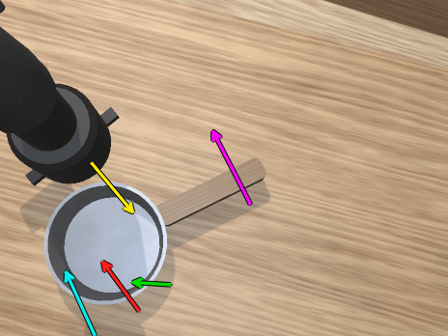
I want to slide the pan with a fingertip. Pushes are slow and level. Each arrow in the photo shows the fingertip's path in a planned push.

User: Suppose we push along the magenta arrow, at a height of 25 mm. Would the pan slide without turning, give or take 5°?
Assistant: No.
